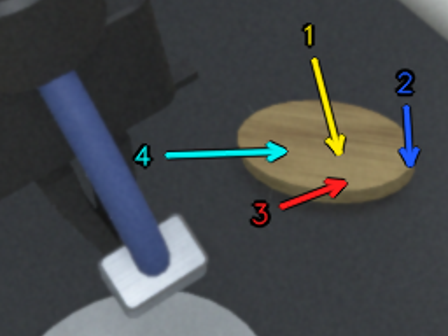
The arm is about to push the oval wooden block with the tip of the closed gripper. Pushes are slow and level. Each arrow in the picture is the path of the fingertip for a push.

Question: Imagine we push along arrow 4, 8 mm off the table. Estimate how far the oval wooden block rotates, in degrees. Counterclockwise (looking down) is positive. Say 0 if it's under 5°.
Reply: 0
